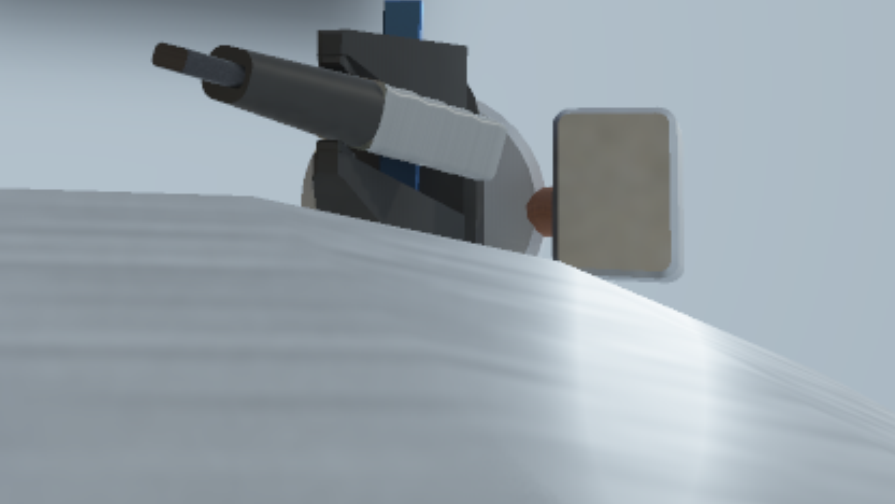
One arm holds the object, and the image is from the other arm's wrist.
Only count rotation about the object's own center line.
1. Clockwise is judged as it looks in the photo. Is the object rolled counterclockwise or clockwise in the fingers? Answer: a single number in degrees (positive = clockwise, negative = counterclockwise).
16
